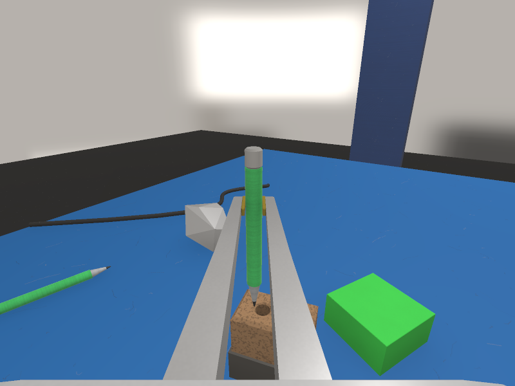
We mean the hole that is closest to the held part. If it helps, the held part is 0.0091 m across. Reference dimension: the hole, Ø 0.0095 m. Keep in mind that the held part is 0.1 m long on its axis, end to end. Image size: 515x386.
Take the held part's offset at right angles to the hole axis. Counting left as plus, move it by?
-5.2 mm
